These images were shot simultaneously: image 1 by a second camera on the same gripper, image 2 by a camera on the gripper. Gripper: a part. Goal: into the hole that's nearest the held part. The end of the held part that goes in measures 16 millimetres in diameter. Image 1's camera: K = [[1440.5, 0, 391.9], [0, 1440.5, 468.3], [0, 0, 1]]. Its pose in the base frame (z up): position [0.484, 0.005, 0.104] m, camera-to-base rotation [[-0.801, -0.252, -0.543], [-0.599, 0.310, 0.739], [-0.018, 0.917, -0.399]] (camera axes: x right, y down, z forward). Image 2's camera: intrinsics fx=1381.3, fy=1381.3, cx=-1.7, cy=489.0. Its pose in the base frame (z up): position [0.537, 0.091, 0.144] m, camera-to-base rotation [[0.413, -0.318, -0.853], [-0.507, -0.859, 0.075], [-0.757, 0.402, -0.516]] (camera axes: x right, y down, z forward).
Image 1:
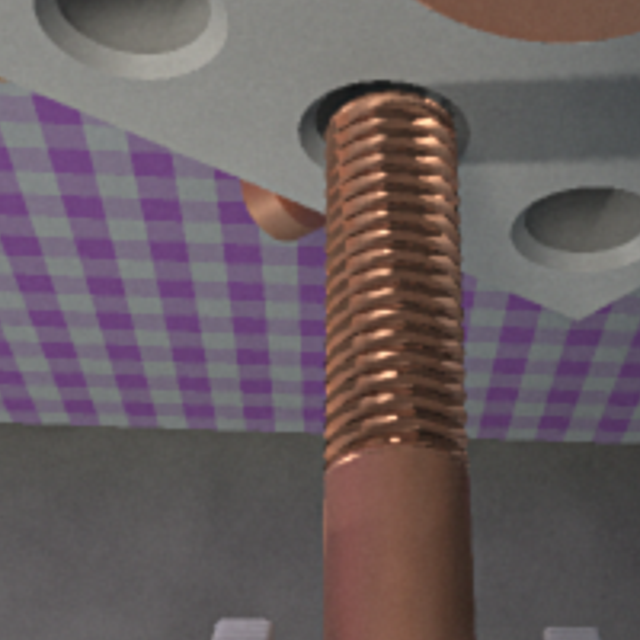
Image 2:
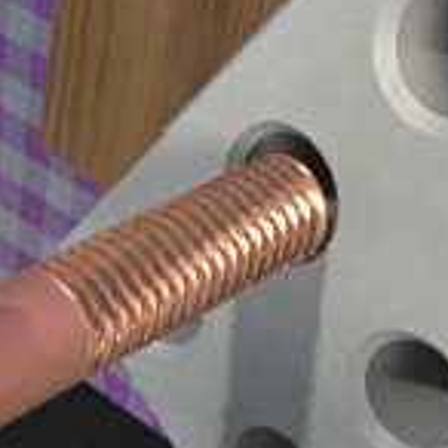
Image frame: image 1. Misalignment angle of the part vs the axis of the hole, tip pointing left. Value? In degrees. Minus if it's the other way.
2
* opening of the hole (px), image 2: [279, 195]
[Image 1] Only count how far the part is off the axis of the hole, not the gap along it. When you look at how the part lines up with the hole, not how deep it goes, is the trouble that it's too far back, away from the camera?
No
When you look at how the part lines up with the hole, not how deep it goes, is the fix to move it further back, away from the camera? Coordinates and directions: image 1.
Yes
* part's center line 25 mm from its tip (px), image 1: [394, 310]
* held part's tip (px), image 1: [391, 130]
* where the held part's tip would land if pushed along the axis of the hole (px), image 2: [286, 205]
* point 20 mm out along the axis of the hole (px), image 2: [181, 238]
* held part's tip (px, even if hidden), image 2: [284, 205]
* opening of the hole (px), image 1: [384, 135]
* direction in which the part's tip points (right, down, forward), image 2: [0.74, -0.44, 0.51]
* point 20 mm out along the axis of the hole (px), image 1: [380, 278]
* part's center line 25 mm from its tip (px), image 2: [163, 268]
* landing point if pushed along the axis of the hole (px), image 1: [391, 127]
